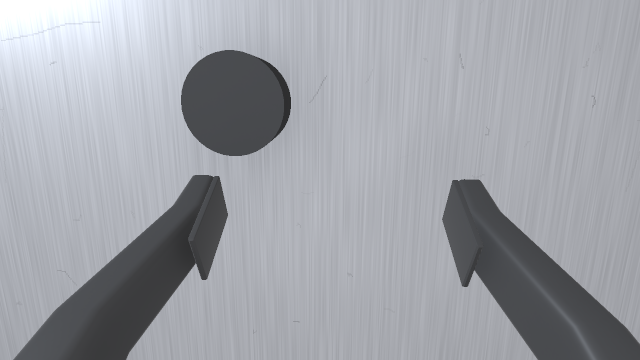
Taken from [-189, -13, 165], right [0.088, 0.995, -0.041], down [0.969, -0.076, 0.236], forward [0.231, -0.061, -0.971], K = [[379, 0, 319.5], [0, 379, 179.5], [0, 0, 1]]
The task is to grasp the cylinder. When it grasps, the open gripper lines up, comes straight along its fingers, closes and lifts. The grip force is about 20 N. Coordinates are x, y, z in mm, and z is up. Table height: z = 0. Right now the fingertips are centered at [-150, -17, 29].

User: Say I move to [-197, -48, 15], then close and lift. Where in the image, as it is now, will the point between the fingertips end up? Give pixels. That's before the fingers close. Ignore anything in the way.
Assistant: [245, 75]

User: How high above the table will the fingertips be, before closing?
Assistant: 15 mm

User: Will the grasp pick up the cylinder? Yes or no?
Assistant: Yes

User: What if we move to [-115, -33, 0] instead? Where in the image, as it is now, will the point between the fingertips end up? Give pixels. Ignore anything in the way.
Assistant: [306, 253]

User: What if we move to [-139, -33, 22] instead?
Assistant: [297, 220]

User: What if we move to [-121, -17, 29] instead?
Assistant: [340, 268]

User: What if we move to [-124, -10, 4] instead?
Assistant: [354, 235]
